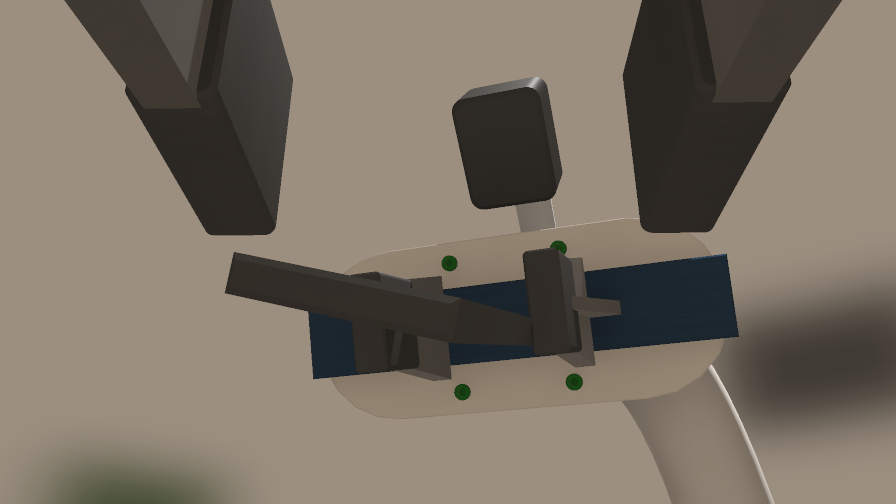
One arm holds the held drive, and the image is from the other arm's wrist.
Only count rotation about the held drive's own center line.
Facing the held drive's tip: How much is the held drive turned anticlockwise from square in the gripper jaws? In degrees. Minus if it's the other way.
-18
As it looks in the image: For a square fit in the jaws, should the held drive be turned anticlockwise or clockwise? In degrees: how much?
Anticlockwise, 18 degrees
